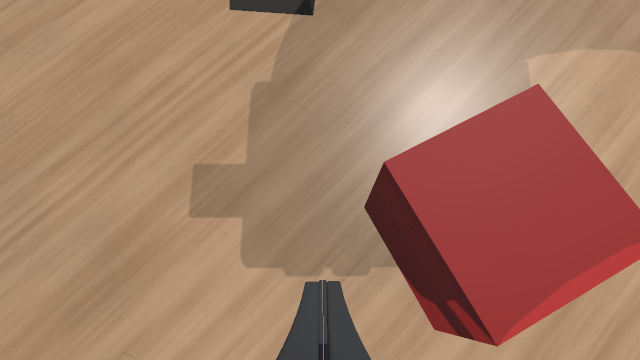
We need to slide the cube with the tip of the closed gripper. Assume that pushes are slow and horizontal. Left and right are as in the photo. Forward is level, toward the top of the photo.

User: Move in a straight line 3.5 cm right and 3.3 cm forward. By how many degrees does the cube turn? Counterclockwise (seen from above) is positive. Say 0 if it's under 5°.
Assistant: -7
